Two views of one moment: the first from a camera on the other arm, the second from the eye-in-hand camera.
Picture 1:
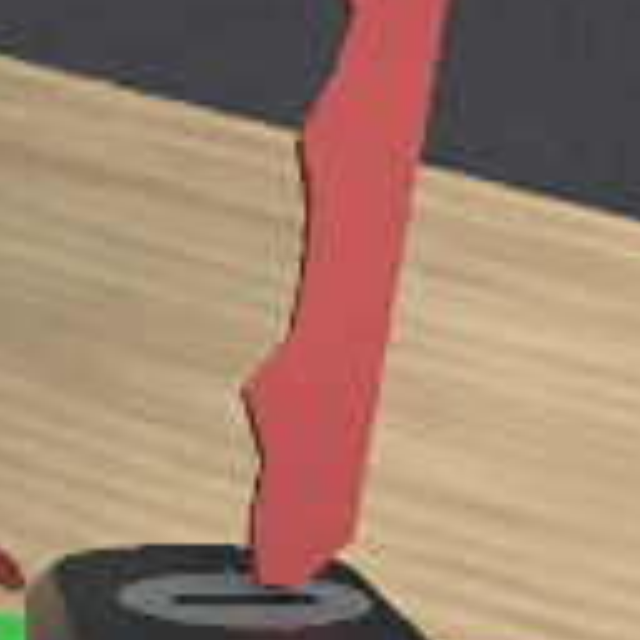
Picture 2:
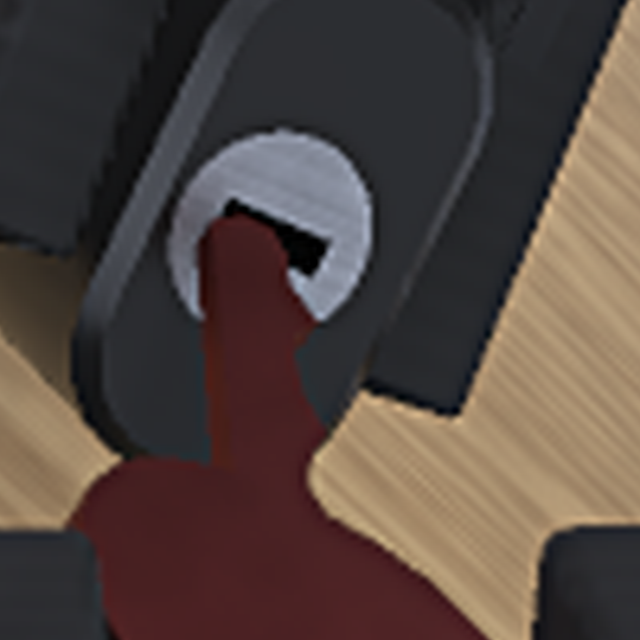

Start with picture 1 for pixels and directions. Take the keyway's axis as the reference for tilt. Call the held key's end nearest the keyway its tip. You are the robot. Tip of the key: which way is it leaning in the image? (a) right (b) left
b

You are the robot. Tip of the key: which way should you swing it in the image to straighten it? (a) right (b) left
a

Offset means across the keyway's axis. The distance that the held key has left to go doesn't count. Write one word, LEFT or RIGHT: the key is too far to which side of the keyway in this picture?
RIGHT

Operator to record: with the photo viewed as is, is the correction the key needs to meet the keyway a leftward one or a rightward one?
Leftward

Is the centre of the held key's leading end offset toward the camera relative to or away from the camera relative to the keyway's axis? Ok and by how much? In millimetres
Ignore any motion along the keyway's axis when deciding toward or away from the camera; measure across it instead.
0 mm

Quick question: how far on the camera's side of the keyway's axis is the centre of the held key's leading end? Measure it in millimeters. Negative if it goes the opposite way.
0

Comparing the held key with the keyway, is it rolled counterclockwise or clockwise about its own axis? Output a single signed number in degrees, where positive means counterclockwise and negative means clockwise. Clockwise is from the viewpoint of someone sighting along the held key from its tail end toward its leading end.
-1

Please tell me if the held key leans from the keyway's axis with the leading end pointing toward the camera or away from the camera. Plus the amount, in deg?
18° toward

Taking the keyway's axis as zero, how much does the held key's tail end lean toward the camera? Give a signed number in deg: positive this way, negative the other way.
-18
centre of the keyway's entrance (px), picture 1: (243, 599)
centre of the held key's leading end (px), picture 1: (274, 587)
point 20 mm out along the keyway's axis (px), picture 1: (261, 186)
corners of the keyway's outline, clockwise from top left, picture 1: (168, 594), (311, 594), (320, 604), (174, 604)
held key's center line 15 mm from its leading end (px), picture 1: (325, 294)
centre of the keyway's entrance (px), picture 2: (271, 238)
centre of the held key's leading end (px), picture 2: (250, 234)
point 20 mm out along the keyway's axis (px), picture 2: (404, 335)
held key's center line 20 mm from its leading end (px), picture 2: (269, 401)
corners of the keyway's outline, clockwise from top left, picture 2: (228, 197), (331, 241), (313, 278), (210, 235)
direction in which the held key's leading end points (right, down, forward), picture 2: [0.02, -0.56, 0.83]
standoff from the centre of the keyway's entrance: 1 mm
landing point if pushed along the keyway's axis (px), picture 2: (247, 232)
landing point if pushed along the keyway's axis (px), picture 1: (274, 598)
